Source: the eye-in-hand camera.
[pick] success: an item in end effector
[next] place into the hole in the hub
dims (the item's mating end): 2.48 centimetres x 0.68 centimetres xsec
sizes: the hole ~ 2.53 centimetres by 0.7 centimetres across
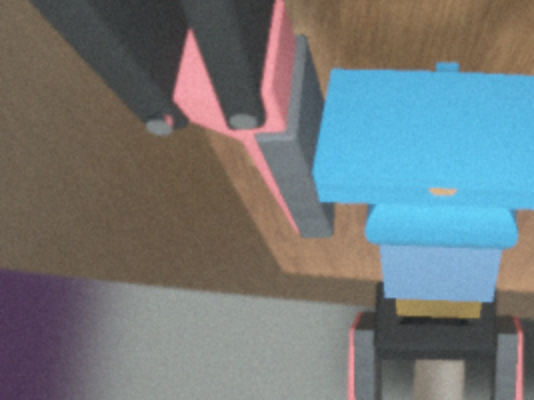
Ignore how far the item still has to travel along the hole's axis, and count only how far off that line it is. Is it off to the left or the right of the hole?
right

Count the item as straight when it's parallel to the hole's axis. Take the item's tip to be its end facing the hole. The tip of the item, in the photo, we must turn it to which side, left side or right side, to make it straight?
right

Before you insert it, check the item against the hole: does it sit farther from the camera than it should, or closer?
Closer

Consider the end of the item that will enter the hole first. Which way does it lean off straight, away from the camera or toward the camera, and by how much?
Toward the camera, 8°

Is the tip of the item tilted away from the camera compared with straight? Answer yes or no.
no
